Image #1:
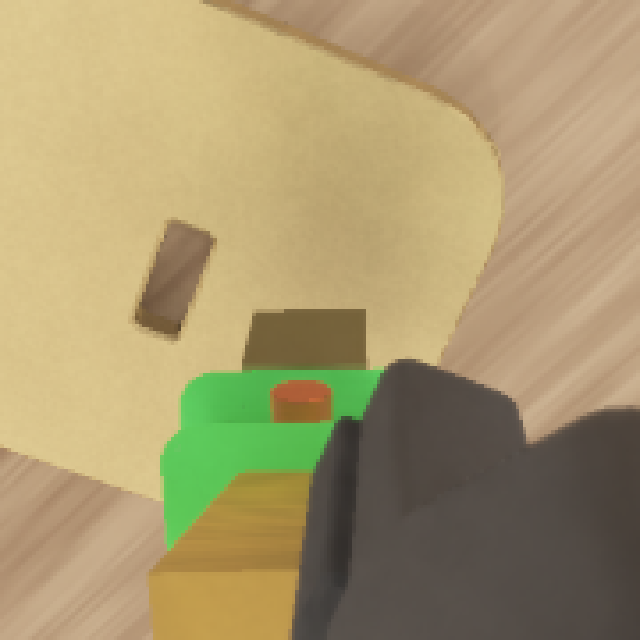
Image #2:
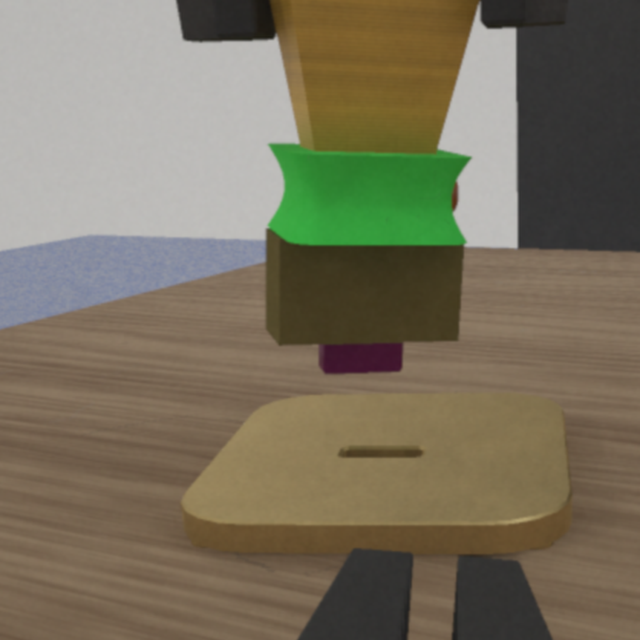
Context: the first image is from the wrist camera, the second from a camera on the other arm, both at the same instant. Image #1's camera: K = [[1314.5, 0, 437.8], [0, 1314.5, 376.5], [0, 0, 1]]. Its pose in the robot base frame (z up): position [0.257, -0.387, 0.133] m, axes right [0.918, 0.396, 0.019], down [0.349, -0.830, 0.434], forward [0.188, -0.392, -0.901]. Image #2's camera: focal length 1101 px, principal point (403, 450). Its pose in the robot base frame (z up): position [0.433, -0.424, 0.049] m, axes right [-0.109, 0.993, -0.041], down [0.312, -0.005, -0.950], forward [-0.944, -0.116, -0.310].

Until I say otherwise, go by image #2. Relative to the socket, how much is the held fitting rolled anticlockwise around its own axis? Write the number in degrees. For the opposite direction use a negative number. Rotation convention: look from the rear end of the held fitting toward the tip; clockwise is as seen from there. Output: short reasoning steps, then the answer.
Across its tip, its midline runs from (322, 371) to (397, 369)
Matched to the socket, that would run from (322, 367) to (398, 372)
So it's rolled about 23° anticlockwise
Answer: 23
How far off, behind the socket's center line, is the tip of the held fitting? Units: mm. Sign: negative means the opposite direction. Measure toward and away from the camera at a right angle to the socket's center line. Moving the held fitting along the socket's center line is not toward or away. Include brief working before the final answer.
Image #2: tip at (360, 370), socket at (382, 451)
Image #1: tip at (316, 414), socket at (172, 282)
Let g be the gap along the axis, d the offset away from image #2's camera, and s the offset to the right in image #2
s ≈ -2.9 mm
In image #2 it looks 12.5 mm out along the axis: 0.95 g + 0.31 d = 12.5
In image #1 it looks 19.2 mm across the axis (right is positive): -0.98 d - 0.21 s = 19.2
Solving: g = 19.3 mm, d = -19.0 mm
Answer: -19.0
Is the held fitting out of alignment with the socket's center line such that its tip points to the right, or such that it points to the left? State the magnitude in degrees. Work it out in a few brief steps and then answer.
Tip at (360, 370)
50 mm back along its center line: (371, 16)
If it were straight, that would be at (341, 17)
The difference has a component of 30.4 px to the right
At about 7.28 px/mm, that's 30.4 / 7.28 = 4.2 mm
Its rear end leans asin(4.2 / 50) = 5° that way, so its tip points to the left
Answer: left, 5°
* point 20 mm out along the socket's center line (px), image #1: (140, 353)
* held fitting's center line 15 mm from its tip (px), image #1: (311, 475)
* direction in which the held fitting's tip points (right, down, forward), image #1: [-0.05, -0.36, 0.93]
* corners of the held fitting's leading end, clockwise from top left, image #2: (319, 368), (393, 366), (400, 372), (325, 374)
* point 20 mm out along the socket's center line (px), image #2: (376, 338)
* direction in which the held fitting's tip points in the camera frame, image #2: [-0.04, 0.95, 0.32]
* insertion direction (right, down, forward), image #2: [0.04, 0.95, 0.31]
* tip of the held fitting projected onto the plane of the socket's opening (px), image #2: (366, 489)
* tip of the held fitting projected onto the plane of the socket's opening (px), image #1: (326, 340)
